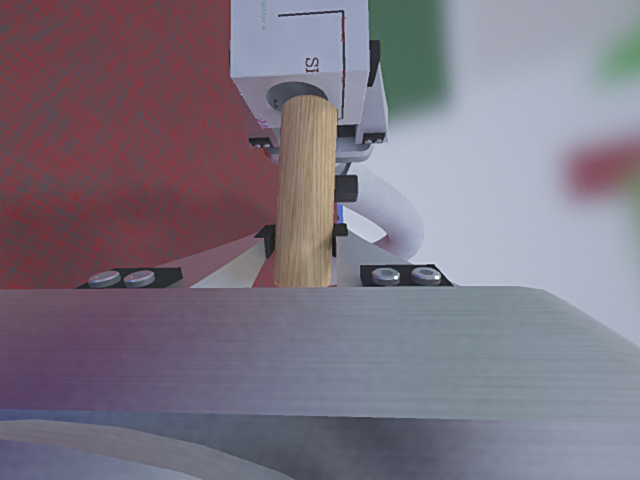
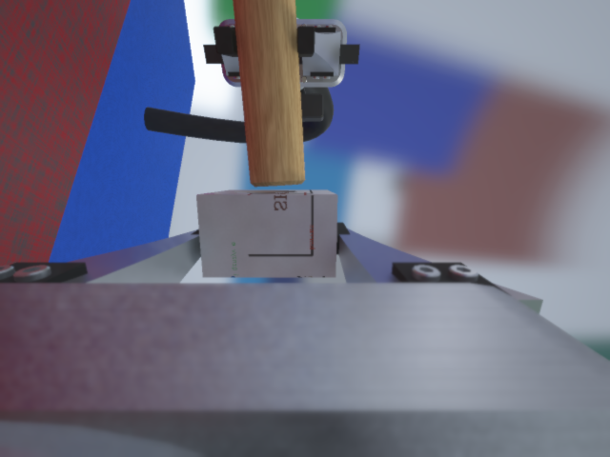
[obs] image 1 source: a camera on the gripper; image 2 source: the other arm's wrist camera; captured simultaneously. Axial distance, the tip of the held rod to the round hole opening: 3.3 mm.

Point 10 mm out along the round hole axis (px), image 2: (265, 172)
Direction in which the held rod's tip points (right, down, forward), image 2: [0.06, 0.98, 0.19]
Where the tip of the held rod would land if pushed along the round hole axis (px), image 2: (278, 191)

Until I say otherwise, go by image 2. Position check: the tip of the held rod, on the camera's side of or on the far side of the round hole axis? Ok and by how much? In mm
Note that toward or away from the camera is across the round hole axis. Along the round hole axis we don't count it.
Camera's side, 2.1 mm

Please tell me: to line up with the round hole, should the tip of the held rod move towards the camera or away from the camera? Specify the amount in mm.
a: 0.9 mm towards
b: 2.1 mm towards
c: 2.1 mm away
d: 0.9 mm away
c
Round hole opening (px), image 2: (266, 191)
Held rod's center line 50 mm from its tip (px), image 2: (270, 81)
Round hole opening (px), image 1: (296, 102)

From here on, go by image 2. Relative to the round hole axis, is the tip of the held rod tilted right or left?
Right

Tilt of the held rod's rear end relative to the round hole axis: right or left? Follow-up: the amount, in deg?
Left, 3 degrees
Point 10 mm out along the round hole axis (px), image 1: (296, 120)
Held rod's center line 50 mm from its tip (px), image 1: (305, 204)
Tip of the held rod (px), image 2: (278, 185)
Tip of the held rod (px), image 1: (309, 108)
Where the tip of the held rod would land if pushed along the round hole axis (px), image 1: (309, 102)
